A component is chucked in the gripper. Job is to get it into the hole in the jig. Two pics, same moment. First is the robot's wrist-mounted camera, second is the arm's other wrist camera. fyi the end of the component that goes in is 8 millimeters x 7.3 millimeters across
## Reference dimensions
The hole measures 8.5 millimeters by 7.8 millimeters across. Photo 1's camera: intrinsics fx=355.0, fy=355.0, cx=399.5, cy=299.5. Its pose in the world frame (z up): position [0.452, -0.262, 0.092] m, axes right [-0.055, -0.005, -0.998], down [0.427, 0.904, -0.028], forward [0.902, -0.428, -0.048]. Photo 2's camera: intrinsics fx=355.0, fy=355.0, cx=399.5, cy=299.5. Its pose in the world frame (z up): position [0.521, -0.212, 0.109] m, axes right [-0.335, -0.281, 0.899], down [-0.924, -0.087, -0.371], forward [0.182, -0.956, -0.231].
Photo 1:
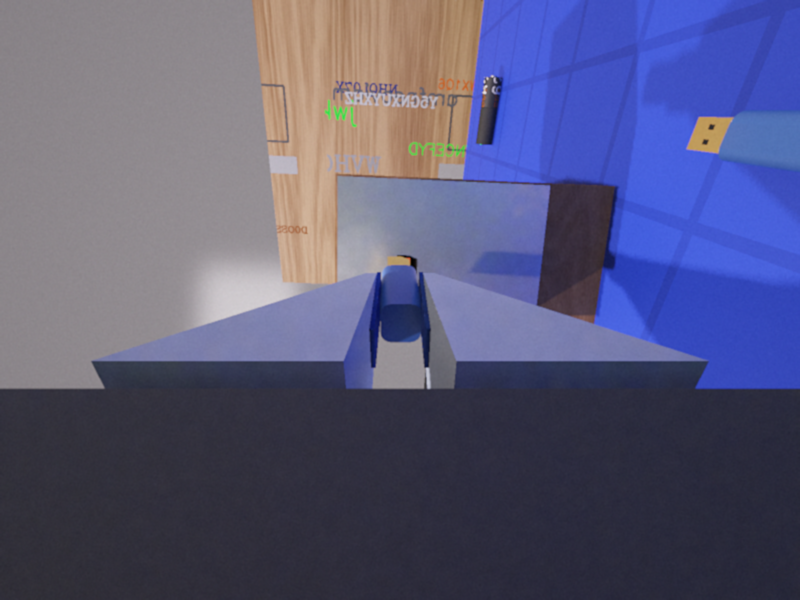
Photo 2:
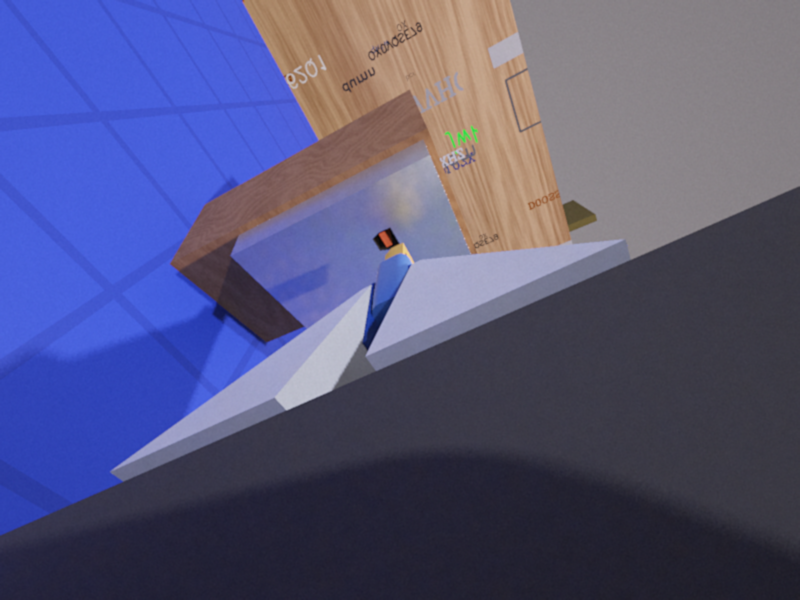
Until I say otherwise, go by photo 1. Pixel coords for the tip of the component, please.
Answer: (398, 267)
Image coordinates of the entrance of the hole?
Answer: (406, 266)
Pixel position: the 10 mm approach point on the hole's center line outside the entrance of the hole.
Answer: (408, 269)
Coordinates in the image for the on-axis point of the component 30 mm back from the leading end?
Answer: (400, 308)
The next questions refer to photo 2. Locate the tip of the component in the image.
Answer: (398, 257)
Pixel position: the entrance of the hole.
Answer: (385, 240)
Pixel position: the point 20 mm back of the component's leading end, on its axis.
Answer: (398, 284)
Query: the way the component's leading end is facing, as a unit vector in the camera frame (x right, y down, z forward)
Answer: [0.01, -0.50, 0.87]
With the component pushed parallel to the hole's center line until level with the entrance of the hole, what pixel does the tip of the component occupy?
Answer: (395, 238)
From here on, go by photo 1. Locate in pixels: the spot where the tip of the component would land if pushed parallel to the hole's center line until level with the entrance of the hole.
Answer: (397, 264)
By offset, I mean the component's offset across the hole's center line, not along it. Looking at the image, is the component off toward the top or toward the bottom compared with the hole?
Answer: It's off toward the top of the image.
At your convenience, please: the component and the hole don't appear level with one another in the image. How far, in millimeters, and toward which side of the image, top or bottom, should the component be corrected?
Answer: Toward the bottom, 1 mm
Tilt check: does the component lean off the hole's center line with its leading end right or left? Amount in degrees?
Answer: Right, 1°
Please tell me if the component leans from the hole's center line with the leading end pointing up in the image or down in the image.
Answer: Up
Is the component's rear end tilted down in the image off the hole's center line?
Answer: Yes
